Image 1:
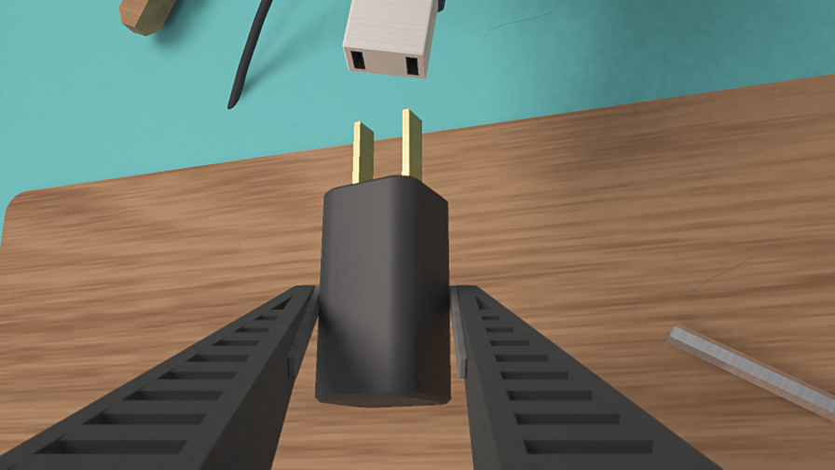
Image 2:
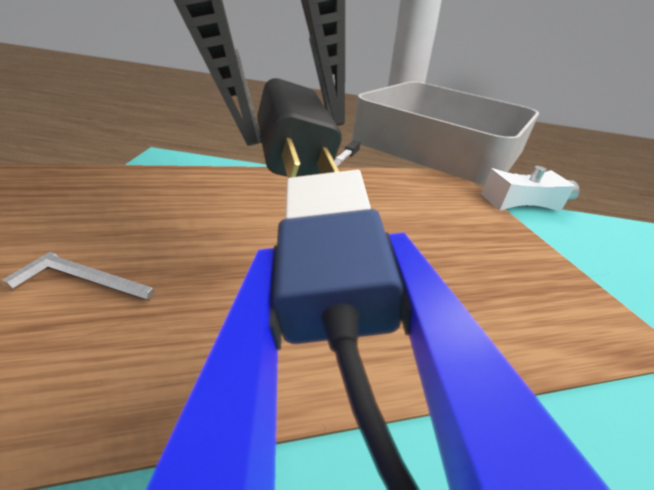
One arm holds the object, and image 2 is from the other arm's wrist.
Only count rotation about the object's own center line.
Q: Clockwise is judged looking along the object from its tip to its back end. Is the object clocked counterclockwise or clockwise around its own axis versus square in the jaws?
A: Clockwise
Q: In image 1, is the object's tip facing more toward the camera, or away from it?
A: Away
